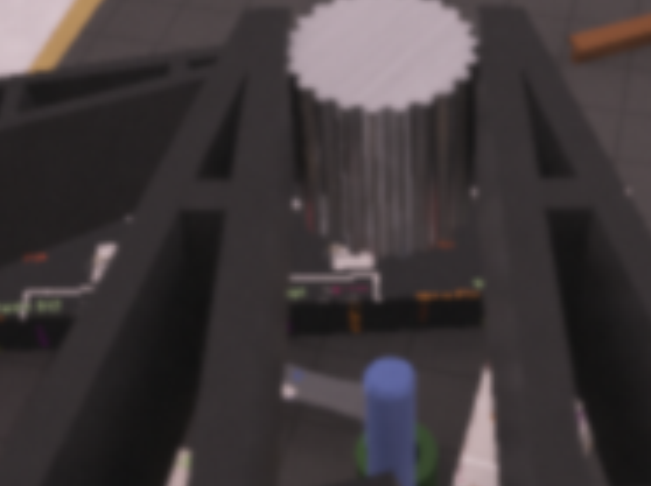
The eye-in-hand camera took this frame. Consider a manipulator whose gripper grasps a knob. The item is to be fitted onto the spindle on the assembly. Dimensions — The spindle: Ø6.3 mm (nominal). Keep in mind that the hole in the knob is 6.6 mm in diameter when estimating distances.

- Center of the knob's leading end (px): [385, 192]
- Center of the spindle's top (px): [389, 375]
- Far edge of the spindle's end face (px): [389, 358]
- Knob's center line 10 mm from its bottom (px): [383, 122]
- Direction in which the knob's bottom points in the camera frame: [0.03, 0.81, 0.59]
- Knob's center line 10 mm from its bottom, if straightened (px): [384, 121]
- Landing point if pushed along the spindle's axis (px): [389, 397]
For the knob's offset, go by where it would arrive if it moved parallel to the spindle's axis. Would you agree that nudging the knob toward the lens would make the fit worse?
Yes
